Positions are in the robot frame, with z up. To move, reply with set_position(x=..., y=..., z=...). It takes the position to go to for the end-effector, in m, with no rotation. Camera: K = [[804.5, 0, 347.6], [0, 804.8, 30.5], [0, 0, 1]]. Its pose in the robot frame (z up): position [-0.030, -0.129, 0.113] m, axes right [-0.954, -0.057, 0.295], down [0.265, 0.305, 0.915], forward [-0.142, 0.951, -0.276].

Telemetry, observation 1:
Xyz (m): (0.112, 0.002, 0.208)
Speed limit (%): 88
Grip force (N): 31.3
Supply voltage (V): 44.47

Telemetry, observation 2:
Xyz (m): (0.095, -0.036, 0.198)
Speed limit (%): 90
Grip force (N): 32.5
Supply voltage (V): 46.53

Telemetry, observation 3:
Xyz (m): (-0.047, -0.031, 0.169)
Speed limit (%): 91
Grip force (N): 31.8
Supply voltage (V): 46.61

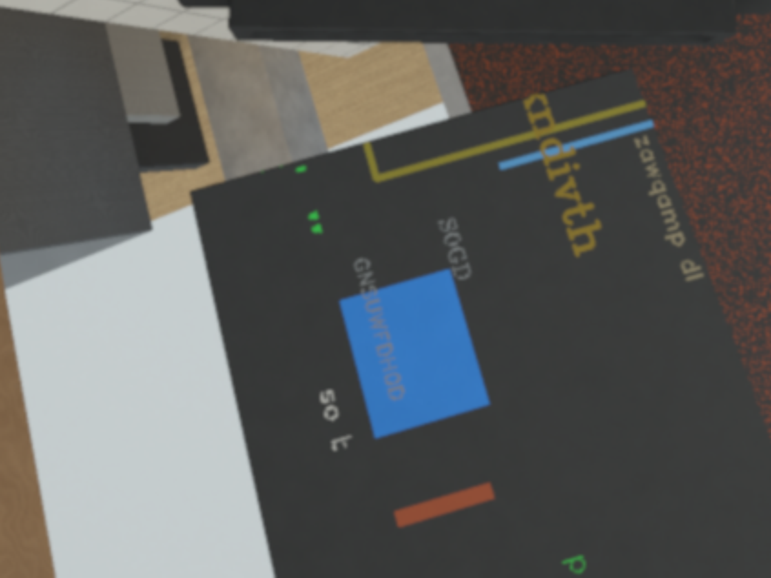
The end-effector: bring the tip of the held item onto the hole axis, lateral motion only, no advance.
set_position(x=-0.055, y=-0.030, z=0.171)
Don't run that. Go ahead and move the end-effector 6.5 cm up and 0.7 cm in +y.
set_position(x=-0.047, y=-0.024, z=0.234)
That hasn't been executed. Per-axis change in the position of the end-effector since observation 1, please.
(-0.159, -0.033, -0.039)
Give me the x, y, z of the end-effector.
(-0.047, -0.031, 0.169)
